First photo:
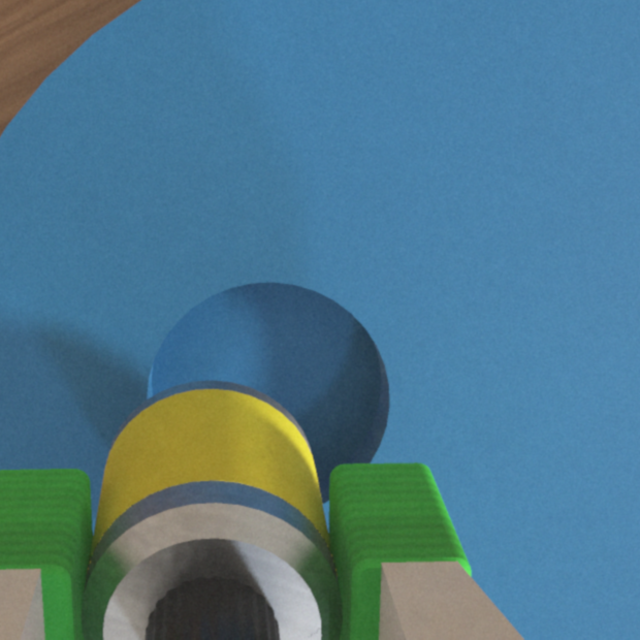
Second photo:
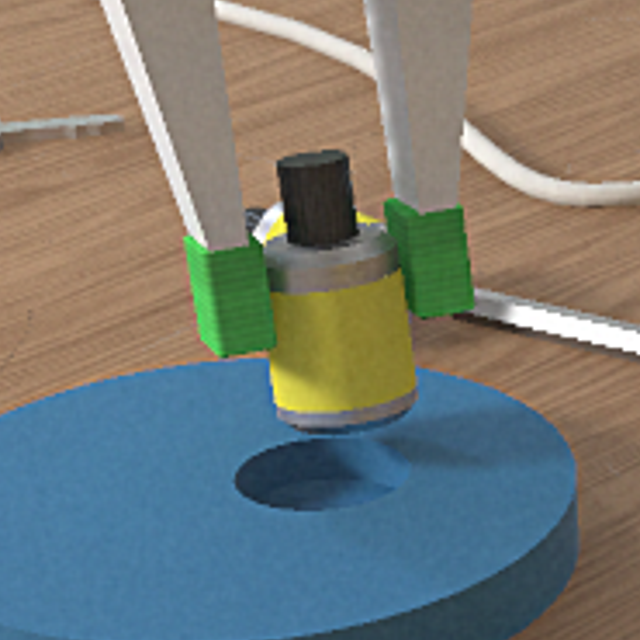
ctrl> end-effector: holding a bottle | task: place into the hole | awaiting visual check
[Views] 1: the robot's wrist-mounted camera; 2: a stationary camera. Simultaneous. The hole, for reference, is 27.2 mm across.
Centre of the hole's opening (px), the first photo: (268, 401)
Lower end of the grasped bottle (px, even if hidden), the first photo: (209, 466)
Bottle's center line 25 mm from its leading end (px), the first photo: (212, 609)
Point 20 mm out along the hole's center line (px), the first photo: (274, 465)
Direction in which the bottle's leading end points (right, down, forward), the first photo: [-0.02, -0.29, 0.96]
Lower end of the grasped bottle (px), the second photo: (349, 417)
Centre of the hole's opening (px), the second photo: (322, 473)
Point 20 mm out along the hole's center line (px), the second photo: (311, 351)
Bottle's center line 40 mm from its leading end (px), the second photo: (312, 160)
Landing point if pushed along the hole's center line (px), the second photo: (353, 453)
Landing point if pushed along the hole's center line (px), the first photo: (211, 447)
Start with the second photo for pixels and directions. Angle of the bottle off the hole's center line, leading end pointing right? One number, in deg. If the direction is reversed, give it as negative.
+3.3
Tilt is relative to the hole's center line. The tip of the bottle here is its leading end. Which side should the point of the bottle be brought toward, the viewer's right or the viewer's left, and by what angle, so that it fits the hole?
The viewer's left, 3.3°
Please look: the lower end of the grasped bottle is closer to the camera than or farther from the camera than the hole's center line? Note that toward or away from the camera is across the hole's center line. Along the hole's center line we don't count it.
Farther
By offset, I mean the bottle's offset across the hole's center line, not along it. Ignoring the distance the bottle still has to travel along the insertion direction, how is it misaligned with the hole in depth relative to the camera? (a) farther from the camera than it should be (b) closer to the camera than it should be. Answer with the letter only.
a
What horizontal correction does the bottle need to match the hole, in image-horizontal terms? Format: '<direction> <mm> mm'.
left 5.0 mm
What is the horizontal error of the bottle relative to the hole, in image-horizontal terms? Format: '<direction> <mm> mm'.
right 5.0 mm
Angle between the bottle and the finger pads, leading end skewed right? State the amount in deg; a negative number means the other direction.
0.0
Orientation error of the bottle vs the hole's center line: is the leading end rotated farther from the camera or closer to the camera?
Closer
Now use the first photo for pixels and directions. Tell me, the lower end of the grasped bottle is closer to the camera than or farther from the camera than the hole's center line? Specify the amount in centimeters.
Farther, 0.53 cm
